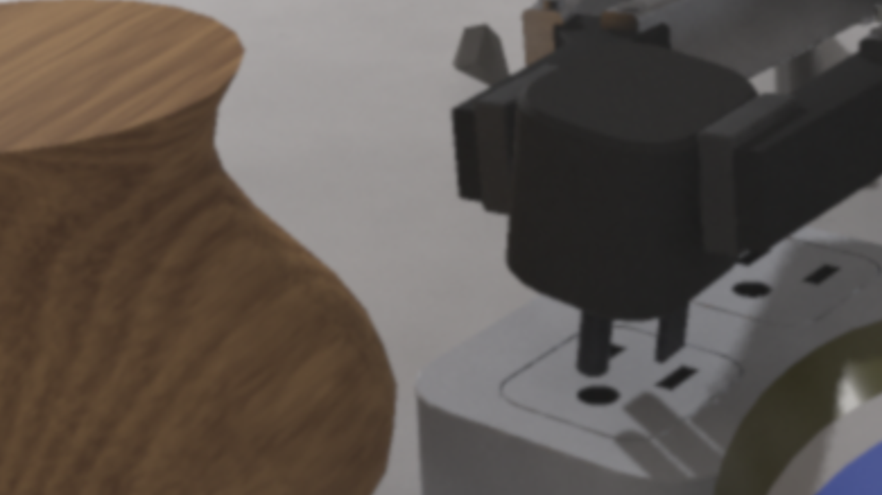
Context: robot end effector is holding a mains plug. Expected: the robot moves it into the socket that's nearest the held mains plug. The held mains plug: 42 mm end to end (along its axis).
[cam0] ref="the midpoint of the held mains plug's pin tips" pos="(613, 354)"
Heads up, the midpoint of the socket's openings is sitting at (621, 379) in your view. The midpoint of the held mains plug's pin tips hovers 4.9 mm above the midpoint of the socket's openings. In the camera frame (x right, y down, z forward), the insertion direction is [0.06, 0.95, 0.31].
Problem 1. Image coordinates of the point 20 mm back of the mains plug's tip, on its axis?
(625, 233)
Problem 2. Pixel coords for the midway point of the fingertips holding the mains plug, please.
(601, 177)
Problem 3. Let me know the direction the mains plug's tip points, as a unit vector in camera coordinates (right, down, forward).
[-0.03, 0.92, 0.40]
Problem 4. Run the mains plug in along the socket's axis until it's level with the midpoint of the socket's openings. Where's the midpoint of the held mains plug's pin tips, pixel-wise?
(614, 384)
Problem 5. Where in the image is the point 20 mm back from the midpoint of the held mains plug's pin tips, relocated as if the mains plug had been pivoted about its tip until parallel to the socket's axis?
(610, 227)
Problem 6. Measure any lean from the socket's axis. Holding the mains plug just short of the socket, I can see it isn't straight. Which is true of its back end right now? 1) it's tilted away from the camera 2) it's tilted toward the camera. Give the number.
2
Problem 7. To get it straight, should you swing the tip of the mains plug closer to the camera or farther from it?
closer
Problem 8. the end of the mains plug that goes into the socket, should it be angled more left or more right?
right
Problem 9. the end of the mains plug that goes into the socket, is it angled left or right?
left
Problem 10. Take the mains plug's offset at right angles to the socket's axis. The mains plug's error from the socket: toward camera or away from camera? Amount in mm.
Toward camera, 1.5 mm.
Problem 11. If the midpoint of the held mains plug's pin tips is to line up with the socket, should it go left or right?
right
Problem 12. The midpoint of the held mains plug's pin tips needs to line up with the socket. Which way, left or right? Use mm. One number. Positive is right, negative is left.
1.1
